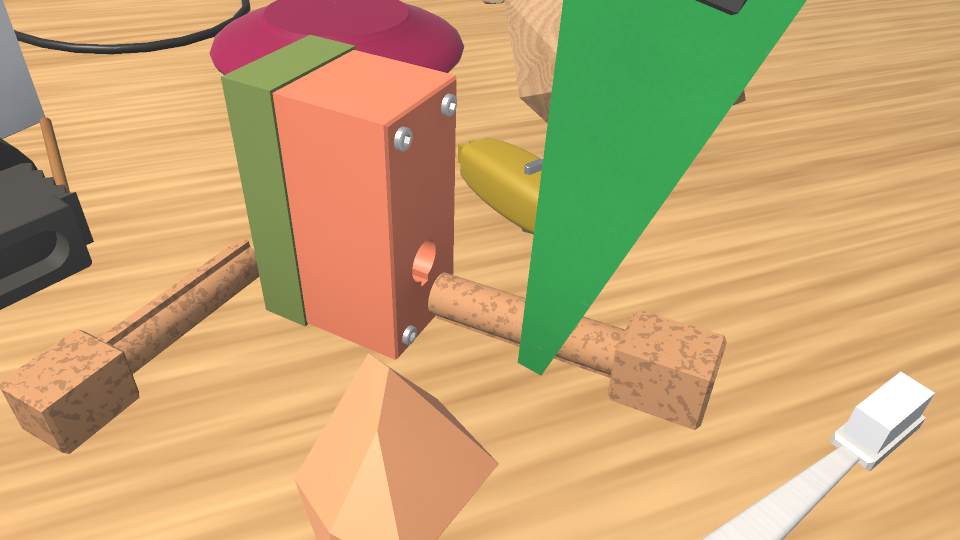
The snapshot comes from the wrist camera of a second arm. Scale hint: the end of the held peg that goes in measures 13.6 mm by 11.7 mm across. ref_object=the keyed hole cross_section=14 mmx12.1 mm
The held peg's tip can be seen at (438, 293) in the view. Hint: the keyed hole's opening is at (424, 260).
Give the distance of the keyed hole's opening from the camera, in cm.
19.4 cm

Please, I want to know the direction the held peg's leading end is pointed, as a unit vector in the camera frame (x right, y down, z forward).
[-0.90, -0.28, 0.34]

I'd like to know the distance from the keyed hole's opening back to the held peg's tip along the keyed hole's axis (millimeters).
6.8 mm

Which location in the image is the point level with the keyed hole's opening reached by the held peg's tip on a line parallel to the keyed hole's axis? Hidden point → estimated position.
(417, 285)

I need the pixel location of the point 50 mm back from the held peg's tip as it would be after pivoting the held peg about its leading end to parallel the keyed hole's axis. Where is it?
(616, 359)

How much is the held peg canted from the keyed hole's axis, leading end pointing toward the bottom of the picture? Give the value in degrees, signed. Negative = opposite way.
2

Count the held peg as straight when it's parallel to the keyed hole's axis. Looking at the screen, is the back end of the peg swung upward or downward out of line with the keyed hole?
upward

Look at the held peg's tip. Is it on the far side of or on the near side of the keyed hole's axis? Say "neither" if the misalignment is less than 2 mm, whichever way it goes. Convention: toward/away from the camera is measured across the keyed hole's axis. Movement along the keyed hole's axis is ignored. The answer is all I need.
neither
